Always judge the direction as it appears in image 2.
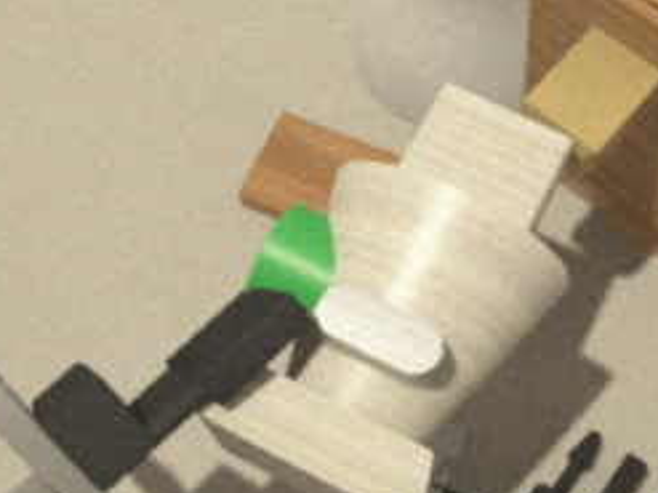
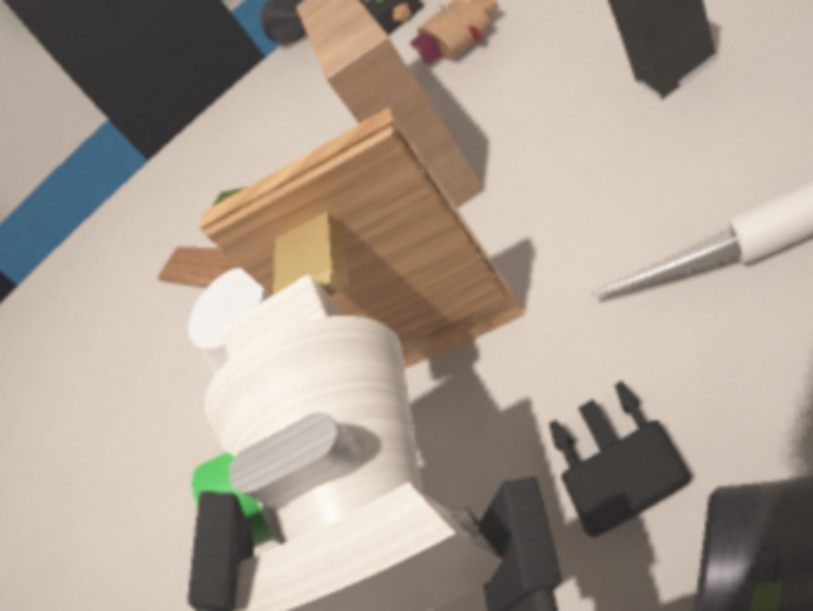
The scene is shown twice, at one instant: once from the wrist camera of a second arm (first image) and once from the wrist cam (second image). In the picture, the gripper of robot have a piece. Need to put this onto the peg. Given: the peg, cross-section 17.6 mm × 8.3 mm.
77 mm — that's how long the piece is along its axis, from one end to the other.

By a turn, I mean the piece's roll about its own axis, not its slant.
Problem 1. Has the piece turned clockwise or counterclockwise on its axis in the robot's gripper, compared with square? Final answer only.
counterclockwise
